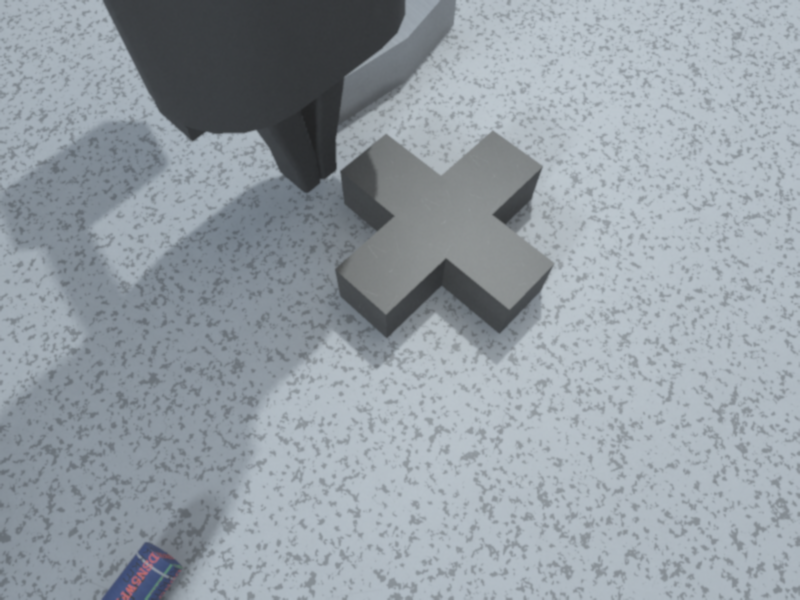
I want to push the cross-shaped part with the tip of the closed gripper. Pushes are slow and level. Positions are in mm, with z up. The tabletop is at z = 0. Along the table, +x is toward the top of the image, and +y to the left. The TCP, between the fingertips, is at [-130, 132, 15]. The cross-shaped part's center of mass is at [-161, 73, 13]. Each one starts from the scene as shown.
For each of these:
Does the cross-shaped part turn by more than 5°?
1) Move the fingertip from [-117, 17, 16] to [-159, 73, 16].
No
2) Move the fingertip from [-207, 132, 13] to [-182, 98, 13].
No
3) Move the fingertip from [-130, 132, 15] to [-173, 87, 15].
Yes
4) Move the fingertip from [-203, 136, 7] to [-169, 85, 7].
No
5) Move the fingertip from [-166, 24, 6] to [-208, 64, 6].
Yes
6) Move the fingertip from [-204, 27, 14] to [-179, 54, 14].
No
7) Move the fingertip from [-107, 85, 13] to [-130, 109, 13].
Yes
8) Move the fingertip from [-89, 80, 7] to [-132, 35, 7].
Yes
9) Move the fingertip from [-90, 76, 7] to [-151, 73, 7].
No
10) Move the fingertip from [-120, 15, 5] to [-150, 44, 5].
Yes
